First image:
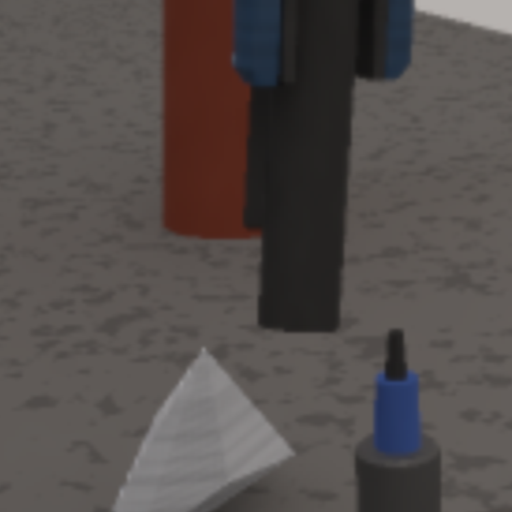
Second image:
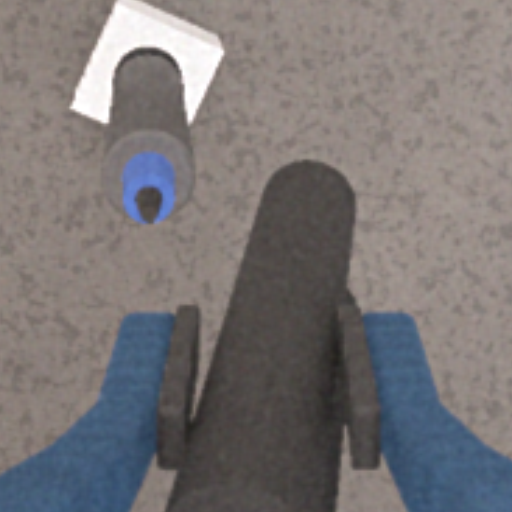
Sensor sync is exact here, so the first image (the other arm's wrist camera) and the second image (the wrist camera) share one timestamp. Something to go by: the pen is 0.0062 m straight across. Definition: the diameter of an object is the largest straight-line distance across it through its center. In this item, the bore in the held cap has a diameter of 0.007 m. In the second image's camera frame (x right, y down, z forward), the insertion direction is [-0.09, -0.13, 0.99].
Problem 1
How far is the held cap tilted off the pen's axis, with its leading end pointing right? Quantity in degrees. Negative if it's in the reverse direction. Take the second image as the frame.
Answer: 13
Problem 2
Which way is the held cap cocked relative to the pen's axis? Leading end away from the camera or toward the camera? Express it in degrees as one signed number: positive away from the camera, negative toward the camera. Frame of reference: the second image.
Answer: -4
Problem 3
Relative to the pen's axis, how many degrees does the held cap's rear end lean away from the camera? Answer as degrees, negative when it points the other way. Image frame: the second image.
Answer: 4
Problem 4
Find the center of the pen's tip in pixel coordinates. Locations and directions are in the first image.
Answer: [395, 331]
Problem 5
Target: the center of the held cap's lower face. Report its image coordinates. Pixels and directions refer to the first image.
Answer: [298, 327]
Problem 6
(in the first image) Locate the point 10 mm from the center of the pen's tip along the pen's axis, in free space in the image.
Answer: [394, 257]
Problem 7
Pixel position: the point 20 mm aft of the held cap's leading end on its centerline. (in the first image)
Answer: [307, 161]
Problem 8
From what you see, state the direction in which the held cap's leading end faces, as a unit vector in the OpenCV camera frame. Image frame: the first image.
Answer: [-0.07, 0.99, 0.14]
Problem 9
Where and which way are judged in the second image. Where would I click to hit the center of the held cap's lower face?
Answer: [308, 204]
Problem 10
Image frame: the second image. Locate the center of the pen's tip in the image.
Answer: [149, 215]
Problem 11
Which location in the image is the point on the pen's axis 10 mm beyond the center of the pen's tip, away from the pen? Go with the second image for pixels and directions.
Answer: [149, 243]
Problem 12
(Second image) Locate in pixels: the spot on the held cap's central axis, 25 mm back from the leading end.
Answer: [285, 316]
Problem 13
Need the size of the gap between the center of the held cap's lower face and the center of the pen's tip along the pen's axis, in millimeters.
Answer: 5.1
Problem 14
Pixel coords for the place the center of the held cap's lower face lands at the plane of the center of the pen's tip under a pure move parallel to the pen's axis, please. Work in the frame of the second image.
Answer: [303, 191]
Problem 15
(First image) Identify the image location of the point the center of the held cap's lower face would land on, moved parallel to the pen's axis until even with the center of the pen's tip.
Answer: [299, 366]
